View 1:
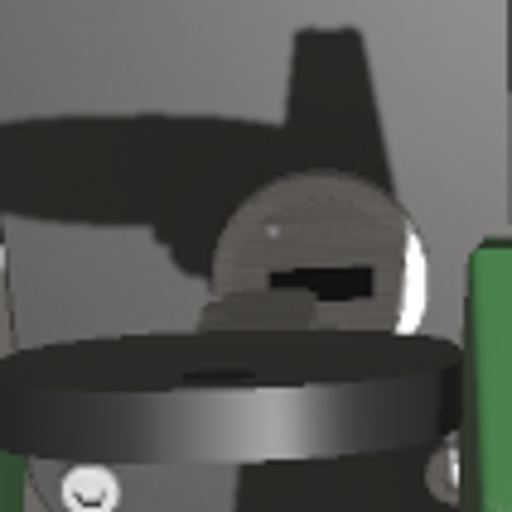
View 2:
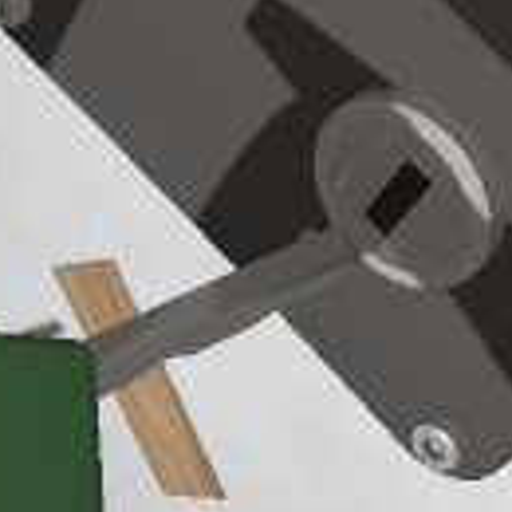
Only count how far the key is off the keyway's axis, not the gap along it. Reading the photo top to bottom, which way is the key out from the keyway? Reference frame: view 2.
Toward the bottom
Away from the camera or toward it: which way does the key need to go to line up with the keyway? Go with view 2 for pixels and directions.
toward
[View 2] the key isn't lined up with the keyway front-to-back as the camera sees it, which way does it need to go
forward, toward the camera
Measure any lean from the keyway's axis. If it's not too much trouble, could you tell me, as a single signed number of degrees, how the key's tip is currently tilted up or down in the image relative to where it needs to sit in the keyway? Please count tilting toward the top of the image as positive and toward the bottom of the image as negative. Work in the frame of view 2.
-11°
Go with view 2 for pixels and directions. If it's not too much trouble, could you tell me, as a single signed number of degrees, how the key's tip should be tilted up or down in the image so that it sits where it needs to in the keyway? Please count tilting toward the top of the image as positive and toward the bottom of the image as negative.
+11°
